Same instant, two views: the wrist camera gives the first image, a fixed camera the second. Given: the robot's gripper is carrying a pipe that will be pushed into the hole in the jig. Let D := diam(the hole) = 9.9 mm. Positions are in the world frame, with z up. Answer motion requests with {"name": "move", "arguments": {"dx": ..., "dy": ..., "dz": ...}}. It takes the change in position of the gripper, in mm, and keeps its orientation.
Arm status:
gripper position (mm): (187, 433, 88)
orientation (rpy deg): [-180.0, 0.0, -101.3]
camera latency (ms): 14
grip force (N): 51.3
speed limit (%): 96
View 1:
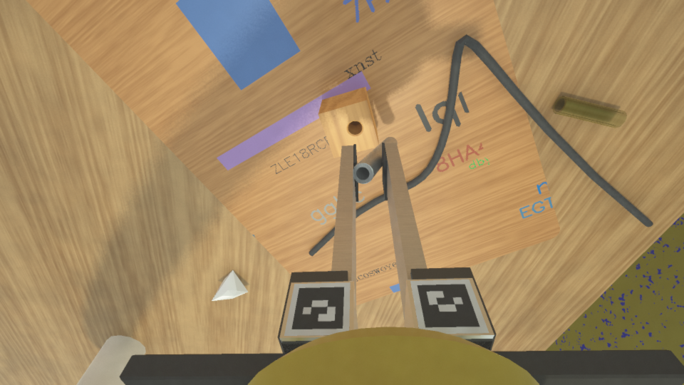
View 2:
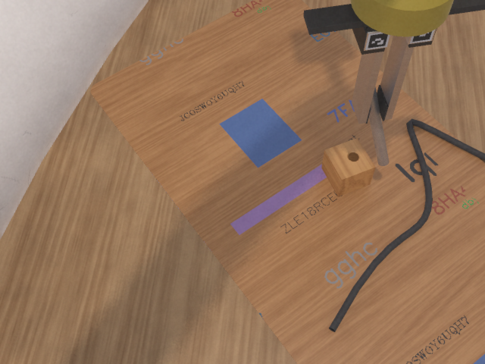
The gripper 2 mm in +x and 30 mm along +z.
{"name": "move", "arguments": {"dx": 2, "dy": 0, "dz": 30}}
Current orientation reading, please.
[-180.0, 0.0, -101.3]
